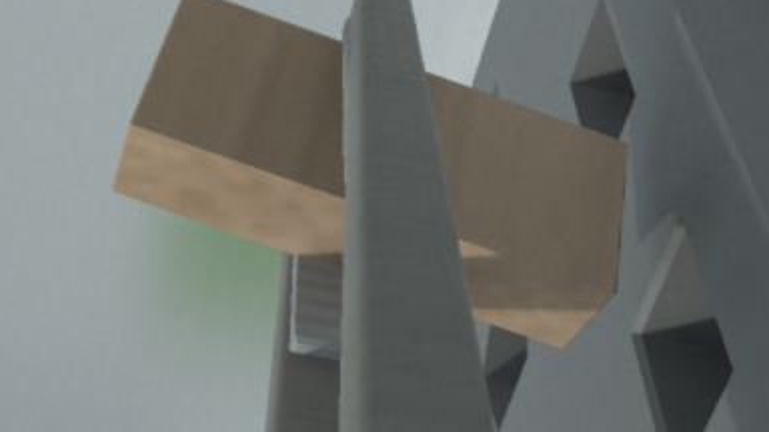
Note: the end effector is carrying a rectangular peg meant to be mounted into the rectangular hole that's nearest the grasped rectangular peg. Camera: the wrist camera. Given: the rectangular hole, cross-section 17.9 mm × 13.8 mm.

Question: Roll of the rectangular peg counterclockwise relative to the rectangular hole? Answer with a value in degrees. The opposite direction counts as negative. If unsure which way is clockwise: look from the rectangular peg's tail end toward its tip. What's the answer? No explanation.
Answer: -21

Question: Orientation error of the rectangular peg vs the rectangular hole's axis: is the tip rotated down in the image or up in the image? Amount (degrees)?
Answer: down, 8 degrees

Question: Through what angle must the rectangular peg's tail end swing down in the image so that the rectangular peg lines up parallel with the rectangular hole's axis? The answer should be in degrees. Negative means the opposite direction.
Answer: 8

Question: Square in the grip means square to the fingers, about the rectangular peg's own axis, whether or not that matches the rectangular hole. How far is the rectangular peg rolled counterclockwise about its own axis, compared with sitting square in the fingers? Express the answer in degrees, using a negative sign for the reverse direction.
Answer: -22

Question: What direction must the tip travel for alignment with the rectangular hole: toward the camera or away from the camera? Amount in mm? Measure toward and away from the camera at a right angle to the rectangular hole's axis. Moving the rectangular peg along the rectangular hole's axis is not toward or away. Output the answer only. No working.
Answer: toward, 6.0 mm

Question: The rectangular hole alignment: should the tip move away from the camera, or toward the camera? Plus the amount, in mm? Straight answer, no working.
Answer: toward, 6.0 mm

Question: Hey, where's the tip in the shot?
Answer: (597, 245)

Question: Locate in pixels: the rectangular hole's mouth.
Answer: (676, 349)

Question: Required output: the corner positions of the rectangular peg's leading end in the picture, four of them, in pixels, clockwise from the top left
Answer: (629, 143), (618, 295), (564, 349), (580, 203)

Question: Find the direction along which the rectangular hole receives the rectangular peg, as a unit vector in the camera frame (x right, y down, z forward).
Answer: [0.98, 0.20, 0.08]

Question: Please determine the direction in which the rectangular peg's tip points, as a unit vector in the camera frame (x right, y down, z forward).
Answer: [0.94, 0.34, 0.03]

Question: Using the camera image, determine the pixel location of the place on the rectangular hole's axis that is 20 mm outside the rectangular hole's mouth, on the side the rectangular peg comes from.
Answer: (463, 310)

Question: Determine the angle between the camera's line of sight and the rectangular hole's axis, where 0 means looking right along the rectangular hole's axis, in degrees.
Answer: 68 degrees

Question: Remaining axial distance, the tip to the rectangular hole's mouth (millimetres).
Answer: 6.5 mm

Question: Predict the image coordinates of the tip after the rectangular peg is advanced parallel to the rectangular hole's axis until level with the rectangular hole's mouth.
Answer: (662, 257)
